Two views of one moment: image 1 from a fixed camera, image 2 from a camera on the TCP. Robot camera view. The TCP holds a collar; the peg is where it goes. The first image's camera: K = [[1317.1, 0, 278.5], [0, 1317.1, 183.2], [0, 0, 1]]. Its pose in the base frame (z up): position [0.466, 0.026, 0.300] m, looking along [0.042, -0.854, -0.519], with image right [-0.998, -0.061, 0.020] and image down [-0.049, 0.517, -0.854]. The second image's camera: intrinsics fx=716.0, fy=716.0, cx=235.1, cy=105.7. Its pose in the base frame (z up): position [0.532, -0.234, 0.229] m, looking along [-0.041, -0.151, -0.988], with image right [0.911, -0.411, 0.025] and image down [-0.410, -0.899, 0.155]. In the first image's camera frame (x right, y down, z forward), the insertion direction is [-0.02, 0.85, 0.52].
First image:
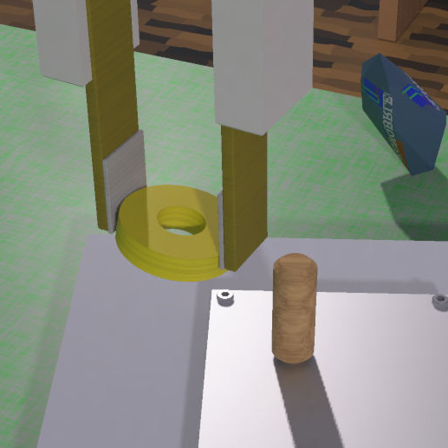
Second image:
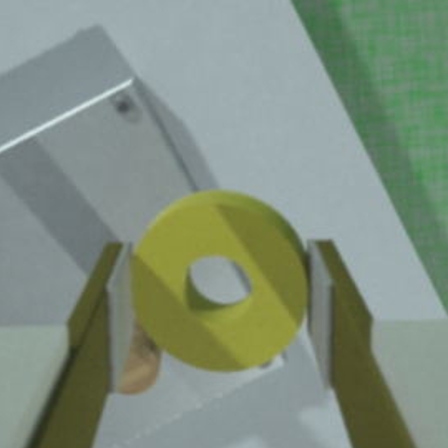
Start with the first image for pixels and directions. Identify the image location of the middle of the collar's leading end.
(176, 243)
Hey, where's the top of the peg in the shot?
(295, 261)
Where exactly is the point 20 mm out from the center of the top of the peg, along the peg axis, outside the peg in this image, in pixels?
(297, 206)
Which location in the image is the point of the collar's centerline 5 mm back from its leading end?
(179, 229)
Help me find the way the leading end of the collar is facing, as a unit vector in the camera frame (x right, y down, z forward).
[-0.20, 0.82, 0.54]
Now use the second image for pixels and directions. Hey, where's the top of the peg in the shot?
(130, 373)
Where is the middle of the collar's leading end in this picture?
(223, 271)
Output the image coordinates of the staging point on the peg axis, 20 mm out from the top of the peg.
(118, 423)
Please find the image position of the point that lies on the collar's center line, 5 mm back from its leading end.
(219, 282)
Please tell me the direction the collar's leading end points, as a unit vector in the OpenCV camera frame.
[0.15, -0.21, 0.97]
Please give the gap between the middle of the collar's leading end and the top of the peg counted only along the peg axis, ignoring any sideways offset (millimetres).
18.4 mm
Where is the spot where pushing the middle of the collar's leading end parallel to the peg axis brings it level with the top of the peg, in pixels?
(222, 241)
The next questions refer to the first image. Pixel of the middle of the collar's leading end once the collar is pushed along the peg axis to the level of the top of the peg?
(178, 295)
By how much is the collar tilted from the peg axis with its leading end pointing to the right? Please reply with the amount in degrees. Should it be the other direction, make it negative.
-10
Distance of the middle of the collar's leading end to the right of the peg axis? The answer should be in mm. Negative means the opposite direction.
-35.2
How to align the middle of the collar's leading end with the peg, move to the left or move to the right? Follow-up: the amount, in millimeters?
right, 35.2 mm
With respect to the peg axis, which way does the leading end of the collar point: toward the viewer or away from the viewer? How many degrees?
away, 2 degrees
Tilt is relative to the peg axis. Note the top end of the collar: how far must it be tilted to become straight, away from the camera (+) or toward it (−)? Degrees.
2°
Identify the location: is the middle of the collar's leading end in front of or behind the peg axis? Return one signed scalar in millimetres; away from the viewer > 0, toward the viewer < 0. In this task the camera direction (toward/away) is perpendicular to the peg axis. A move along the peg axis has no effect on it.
-17.6
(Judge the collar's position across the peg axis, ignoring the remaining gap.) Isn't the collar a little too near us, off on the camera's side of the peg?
Yes
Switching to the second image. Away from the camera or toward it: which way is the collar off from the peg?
toward
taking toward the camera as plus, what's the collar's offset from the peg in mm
+35.2 mm
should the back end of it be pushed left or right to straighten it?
right
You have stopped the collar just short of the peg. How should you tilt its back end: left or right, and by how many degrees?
Right, 10°
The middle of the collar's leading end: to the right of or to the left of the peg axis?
right
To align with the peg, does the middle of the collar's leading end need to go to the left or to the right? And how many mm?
left, 17.5 mm
